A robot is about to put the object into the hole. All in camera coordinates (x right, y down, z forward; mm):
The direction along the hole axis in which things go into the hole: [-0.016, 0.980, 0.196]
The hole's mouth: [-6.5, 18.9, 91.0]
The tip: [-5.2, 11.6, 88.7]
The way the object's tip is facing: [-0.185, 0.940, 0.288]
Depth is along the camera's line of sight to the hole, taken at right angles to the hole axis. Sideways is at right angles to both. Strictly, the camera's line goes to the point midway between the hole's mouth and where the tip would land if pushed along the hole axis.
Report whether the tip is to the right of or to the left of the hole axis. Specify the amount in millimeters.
right, 1.2 mm

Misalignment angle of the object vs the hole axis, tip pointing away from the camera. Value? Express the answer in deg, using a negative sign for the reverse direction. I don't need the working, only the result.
6

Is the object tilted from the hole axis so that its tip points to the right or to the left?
left

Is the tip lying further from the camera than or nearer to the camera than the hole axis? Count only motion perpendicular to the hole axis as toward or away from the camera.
nearer
